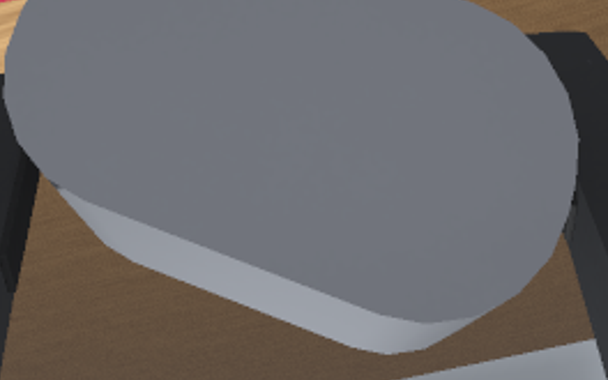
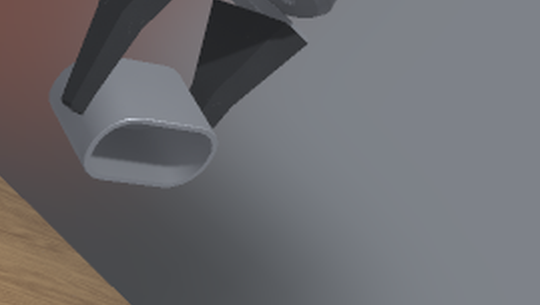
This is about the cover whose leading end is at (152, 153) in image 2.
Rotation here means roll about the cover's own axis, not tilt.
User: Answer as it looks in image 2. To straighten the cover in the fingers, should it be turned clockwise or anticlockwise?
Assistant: clockwise
